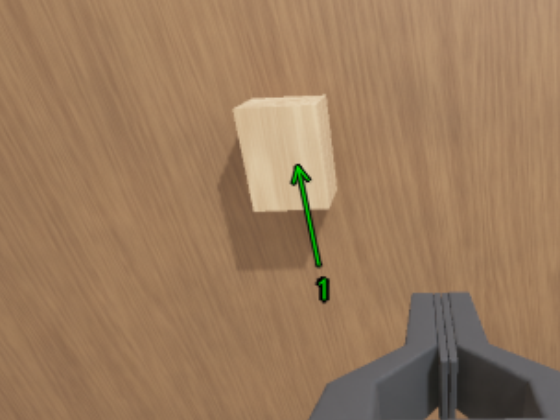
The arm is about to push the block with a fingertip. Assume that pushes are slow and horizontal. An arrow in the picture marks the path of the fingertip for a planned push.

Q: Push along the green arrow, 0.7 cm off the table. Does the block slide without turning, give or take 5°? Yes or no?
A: Yes
